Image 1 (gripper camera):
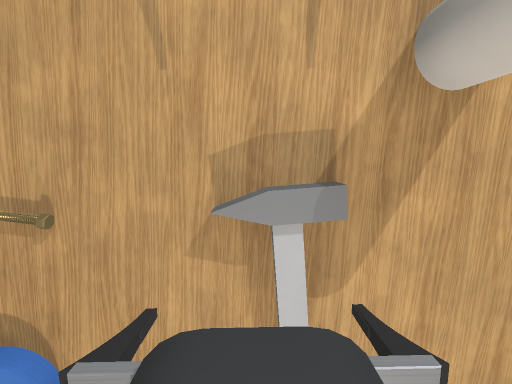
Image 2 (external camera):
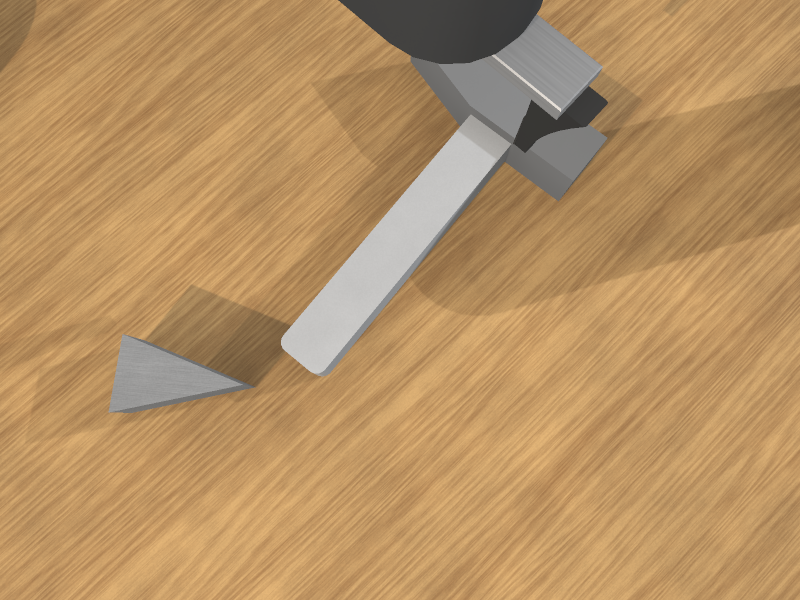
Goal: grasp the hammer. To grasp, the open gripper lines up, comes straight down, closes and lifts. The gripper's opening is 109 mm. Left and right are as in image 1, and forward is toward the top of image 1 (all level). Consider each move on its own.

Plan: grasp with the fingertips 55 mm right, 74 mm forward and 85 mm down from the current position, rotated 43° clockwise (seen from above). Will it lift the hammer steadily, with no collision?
No

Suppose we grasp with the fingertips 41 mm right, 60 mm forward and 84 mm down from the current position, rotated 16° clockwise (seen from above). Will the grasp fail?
Yes.

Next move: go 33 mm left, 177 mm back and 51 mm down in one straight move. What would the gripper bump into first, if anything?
Nothing
